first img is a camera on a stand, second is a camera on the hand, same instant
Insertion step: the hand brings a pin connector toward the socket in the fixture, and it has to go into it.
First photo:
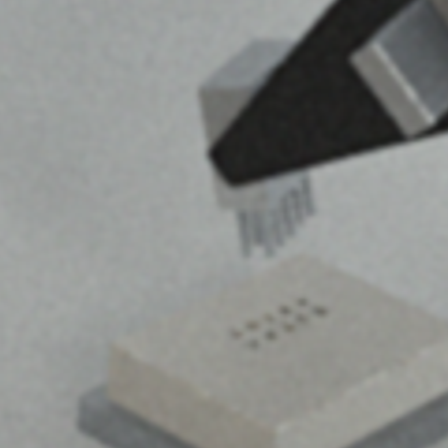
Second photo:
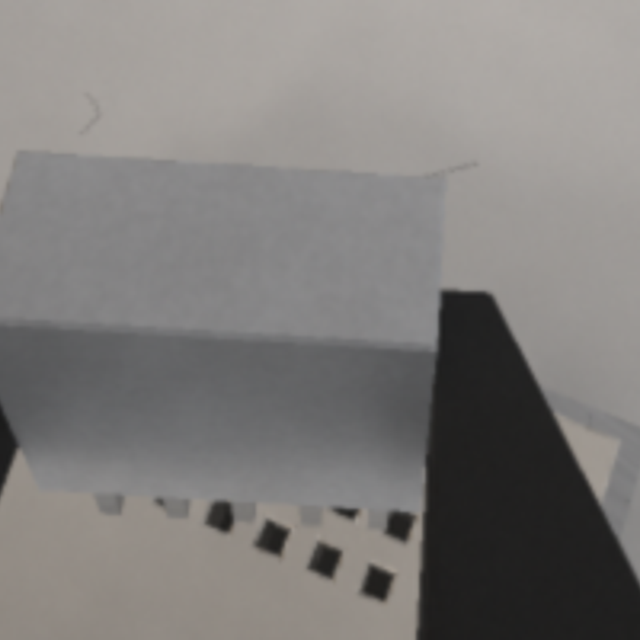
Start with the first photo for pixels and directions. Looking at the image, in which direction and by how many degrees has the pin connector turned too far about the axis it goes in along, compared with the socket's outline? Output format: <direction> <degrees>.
counterclockwise 18
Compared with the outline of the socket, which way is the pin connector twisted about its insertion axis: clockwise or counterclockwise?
It's twisted counterclockwise.
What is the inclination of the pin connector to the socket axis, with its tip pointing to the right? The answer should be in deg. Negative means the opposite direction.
13
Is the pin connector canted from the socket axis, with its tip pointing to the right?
yes
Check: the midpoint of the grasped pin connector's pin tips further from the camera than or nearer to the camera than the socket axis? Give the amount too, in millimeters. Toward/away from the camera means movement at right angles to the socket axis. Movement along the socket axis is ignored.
nearer, 1.0 mm
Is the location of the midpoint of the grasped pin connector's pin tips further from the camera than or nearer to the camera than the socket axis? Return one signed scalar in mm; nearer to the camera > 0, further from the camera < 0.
1.0
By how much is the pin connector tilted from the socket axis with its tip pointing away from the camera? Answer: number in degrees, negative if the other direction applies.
-6
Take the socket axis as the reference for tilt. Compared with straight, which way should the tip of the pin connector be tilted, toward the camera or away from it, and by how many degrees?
Away from the camera, 6°
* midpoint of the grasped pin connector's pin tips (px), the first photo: x=280, y=235
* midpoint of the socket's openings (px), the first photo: x=277, y=321
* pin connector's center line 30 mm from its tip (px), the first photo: x=256, y=94
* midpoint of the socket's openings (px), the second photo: x=284, y=508
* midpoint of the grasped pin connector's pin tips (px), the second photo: x=250, y=477
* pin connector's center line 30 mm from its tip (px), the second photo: x=225, y=299
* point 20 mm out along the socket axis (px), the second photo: x=266, y=487
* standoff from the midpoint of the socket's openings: 20.4 mm
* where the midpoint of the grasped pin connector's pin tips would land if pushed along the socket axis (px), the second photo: x=271, y=500
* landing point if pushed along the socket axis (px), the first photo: x=272, y=323
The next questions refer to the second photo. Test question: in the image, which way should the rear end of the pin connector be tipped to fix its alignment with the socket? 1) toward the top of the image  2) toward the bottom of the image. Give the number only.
2
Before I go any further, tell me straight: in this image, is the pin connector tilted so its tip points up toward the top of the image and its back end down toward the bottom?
No
